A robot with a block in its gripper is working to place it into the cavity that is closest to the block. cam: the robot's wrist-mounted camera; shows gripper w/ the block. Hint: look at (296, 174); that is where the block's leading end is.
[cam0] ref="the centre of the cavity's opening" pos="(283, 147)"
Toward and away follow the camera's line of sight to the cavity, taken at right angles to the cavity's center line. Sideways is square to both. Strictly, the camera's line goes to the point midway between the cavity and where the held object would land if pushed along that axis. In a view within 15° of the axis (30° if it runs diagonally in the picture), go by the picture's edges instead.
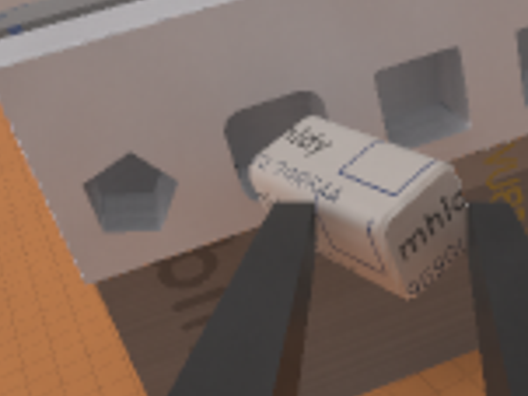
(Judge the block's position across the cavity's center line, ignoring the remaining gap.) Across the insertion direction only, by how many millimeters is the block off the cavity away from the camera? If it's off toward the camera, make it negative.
+2 mm
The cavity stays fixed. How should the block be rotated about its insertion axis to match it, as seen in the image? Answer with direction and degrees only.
clockwise 10 degrees
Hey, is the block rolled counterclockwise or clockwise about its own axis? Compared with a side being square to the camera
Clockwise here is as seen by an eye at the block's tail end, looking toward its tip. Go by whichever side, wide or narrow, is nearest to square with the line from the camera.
Clockwise
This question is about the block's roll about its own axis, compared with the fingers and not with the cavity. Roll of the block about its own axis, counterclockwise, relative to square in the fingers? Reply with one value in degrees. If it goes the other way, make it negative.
23
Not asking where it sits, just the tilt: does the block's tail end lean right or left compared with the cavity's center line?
Right
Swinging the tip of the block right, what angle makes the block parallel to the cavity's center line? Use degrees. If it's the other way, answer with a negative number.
22
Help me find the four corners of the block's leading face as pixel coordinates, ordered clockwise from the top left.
(246, 165), (312, 114), (341, 181), (280, 232)
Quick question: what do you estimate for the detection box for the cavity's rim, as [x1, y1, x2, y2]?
[218, 84, 342, 207]
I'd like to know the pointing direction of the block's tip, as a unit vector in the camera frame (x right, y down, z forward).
[-0.68, -0.30, 0.67]
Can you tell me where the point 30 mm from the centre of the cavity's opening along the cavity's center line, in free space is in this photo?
(321, 212)
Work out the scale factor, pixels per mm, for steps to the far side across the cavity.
4.7
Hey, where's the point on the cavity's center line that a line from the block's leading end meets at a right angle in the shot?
(293, 164)
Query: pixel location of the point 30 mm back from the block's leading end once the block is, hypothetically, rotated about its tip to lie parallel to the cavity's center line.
(339, 247)
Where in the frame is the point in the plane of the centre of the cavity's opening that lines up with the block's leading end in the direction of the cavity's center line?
(285, 156)
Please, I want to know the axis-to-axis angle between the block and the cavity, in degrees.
24°
